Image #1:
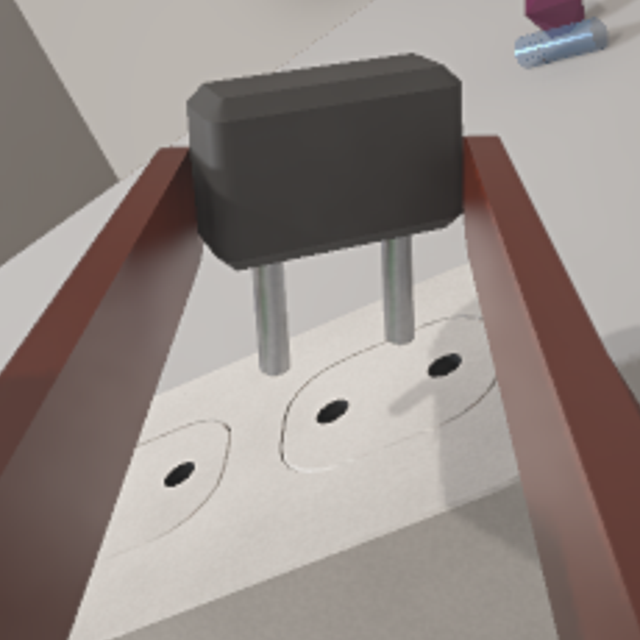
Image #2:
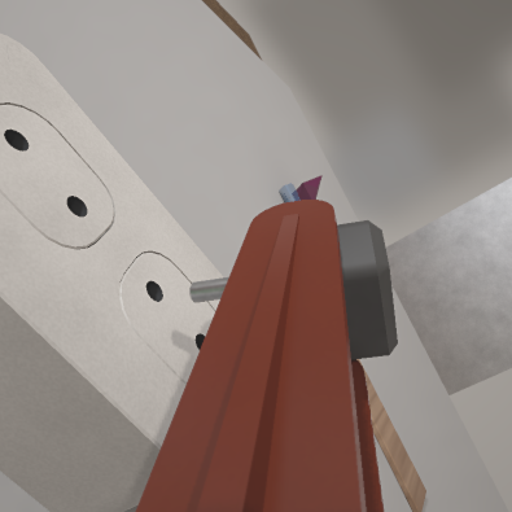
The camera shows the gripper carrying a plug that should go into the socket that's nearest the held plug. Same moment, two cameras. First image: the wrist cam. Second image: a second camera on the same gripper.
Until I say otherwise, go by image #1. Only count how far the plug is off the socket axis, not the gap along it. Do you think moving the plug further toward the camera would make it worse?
Yes
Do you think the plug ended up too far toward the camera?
Yes
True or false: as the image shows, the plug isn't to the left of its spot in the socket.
False
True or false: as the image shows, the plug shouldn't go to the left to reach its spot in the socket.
True
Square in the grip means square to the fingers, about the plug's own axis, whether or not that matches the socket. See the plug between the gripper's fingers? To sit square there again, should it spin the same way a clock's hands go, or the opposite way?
It should spin the same way as a clock's hands, by 24°.
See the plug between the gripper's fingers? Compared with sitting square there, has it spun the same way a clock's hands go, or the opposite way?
It has spun the opposite way to a clock's hands, by 24°.
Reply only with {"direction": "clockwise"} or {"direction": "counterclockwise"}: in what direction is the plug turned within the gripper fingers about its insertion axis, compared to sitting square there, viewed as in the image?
{"direction": "counterclockwise"}
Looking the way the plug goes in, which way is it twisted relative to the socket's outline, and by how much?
Counterclockwise, 24°
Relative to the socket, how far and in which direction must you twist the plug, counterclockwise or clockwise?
Twist it 24° clockwise.
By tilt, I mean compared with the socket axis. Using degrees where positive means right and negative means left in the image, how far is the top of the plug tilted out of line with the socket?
23°
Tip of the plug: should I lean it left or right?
Right.
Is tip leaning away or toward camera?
away
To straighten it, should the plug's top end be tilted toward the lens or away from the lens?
Away from the lens, 6 degrees.
